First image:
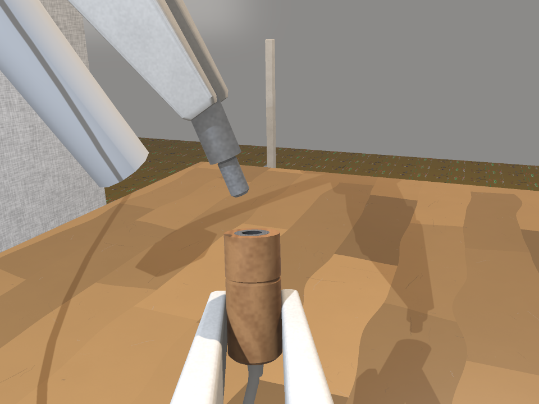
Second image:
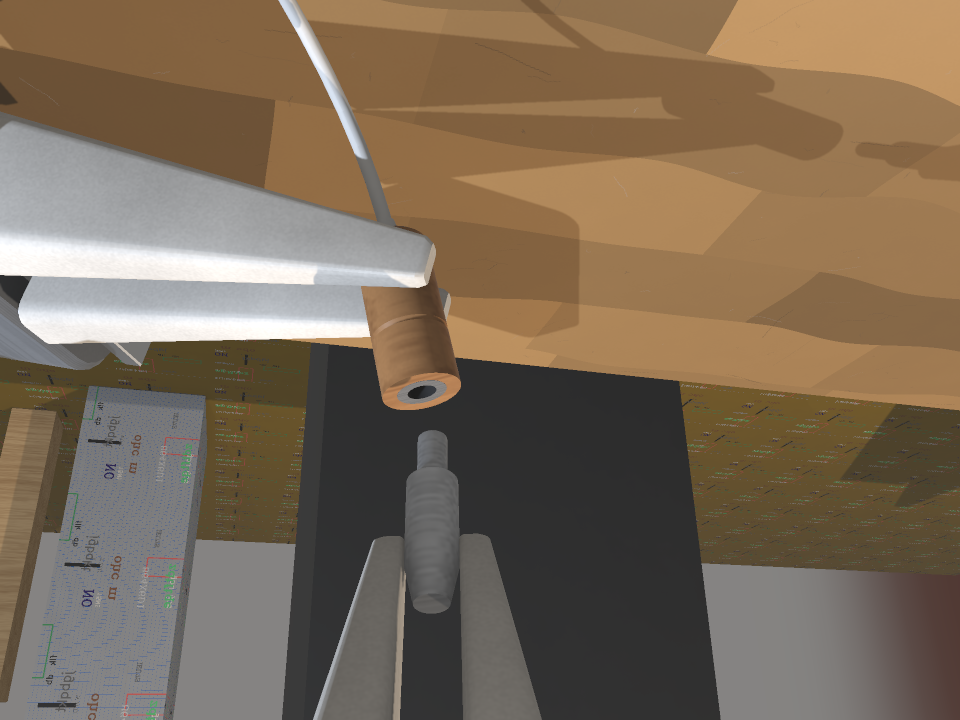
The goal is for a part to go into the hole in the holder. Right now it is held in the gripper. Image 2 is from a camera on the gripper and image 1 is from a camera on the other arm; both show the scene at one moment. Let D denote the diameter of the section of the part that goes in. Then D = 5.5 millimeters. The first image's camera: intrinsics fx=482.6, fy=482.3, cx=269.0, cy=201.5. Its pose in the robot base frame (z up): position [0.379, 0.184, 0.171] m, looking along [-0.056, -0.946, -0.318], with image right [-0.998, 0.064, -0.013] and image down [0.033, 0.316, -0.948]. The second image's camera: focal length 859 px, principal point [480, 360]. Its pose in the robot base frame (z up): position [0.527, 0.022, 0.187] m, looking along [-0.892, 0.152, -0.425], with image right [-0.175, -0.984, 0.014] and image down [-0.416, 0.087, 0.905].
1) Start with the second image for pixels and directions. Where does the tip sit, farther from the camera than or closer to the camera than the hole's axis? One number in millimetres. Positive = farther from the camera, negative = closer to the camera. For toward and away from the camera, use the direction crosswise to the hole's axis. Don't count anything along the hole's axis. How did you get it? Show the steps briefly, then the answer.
The second image: tip at [432, 436], hole at [422, 392]
The first image: tip at [241, 194], hole at [251, 232]
Let g be the gap along the axis, d the offset away from the second image's camera, and s the offset to the right in the second image
s ≈ 0.2 mm
In the second image it looks 8.6 mm out along the axis: 0.9 g + 0.43 d = 8.6
In the first image it looks -2.6 mm across the axis (right is positive): 0.99 d + 0.13 s = -2.6
Solving: g = 10.8 mm, d = -2.7 mm
Final answer: -2.7
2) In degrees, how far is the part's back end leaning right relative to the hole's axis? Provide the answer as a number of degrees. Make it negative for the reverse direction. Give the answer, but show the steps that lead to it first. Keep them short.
Tip at [432, 436]
30 mm back along its center line: [431, 576]
If it were straight, that would be at [466, 595]
The difference has a component of 29.2 px left
At about 6.02 px/mm, that's 29.2 / 6.02 = 4.9 mm
Its back end leans asin(4.9 / 30) = 9° that way, so its tip points right
Final answer: -9
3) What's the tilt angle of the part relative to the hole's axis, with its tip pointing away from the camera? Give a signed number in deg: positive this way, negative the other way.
20
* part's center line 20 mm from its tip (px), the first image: [212, 126]
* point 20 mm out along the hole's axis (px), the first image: [249, 160]
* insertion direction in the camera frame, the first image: [0.02, 0.99, 0.11]
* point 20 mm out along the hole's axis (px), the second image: [442, 487]
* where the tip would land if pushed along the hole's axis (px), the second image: [421, 386]
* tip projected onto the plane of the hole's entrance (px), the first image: [242, 232]
